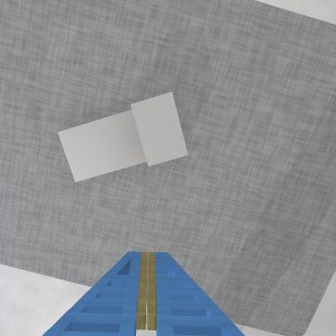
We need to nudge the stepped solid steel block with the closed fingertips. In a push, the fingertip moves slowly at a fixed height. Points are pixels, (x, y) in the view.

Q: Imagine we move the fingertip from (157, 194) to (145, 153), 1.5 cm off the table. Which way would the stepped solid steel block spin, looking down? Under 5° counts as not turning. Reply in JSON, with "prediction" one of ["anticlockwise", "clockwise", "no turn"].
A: {"prediction": "no turn"}
